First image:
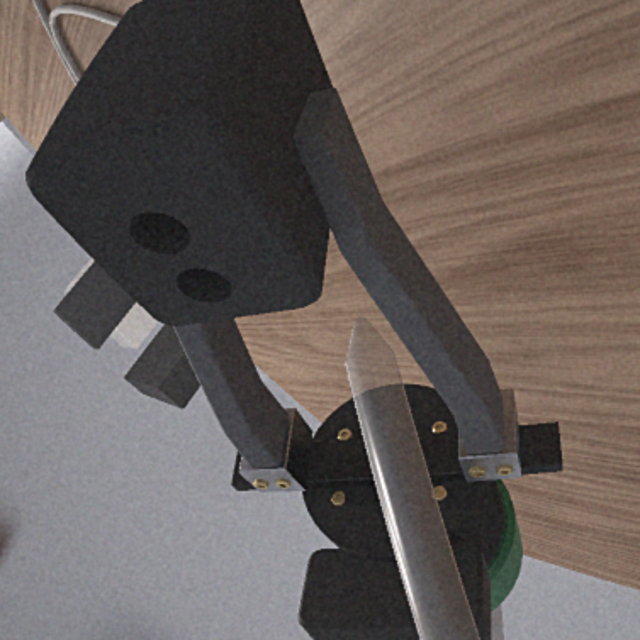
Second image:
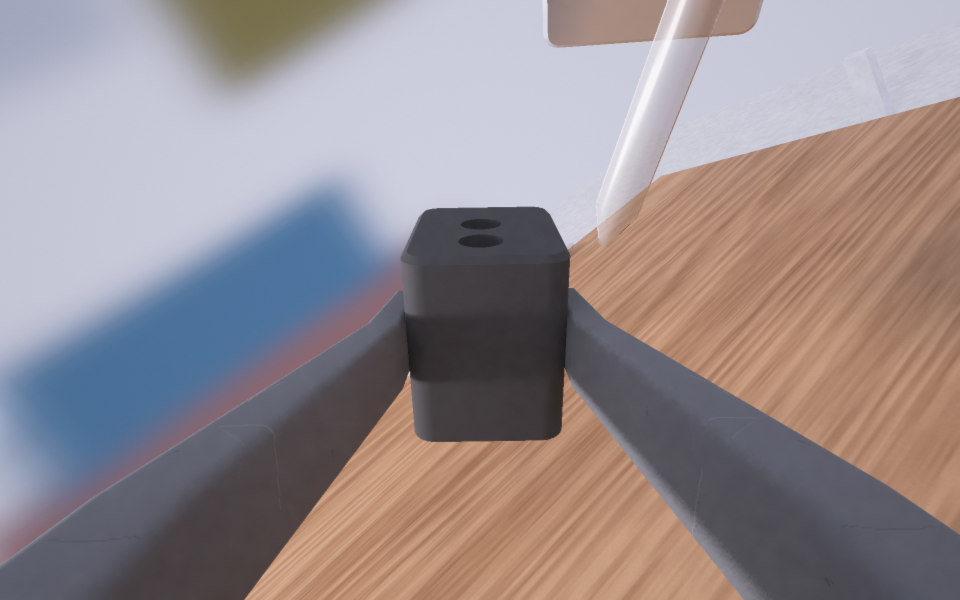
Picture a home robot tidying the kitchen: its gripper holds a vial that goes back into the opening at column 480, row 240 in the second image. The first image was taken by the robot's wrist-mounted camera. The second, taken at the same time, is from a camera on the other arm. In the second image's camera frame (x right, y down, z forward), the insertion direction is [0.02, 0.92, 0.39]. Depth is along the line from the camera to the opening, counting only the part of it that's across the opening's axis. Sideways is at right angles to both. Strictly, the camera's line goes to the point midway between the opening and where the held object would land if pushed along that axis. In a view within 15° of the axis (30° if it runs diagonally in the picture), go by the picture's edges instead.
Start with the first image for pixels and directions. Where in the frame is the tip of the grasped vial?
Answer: (360, 320)
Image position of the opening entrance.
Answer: (204, 286)
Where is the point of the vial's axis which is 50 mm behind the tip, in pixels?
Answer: (443, 617)
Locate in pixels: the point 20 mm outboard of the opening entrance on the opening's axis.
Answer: (181, 395)
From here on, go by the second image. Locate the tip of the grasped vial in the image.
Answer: (603, 244)
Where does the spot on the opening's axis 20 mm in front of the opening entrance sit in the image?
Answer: (478, 147)
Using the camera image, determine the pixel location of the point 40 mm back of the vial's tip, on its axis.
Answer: (688, 19)
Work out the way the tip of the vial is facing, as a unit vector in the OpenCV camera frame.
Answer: [-0.23, 0.85, 0.48]
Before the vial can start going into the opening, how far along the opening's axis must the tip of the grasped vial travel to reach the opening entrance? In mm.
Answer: 2.6 mm
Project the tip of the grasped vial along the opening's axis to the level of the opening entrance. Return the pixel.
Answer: (602, 256)
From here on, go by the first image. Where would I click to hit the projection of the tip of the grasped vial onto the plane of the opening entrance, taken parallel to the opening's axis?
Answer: (361, 307)
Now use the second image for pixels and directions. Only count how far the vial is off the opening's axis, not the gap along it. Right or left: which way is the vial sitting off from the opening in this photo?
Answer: right
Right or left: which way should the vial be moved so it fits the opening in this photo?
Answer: left
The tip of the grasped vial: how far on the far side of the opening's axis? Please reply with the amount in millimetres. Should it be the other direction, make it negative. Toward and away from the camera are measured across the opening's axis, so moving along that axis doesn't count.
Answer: -9.9
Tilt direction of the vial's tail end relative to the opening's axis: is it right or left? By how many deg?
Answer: Right, 14.8°
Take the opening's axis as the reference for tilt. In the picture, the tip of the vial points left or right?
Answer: left
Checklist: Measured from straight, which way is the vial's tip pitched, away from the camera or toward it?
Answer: The tip is pitched 5.2° away from the camera.
